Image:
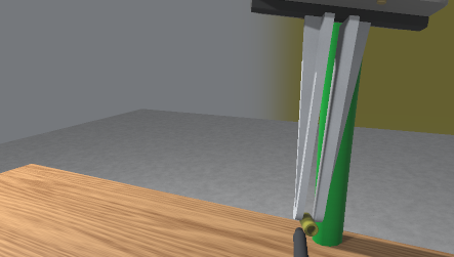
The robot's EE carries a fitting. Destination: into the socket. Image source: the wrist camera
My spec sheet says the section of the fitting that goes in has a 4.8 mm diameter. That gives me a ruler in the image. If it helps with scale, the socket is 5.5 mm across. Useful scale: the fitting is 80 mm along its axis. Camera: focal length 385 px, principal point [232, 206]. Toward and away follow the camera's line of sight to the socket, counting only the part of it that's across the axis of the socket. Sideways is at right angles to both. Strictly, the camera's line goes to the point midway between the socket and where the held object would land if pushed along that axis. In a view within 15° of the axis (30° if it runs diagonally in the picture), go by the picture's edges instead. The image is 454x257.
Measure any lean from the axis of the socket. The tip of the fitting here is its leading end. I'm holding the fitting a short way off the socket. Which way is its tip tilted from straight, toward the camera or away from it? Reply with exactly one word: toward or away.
away
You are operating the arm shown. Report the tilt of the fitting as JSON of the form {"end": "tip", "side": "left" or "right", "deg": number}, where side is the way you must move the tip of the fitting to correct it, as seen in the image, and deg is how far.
{"end": "tip", "side": "left", "deg": 6}
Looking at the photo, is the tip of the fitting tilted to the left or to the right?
To the right.
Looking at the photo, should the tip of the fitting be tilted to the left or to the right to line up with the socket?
To the left.
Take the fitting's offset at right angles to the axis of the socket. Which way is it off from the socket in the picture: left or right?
Left
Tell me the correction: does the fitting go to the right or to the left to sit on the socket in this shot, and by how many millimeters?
To the right, 6.7 millimeters
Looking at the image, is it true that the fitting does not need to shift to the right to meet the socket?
No
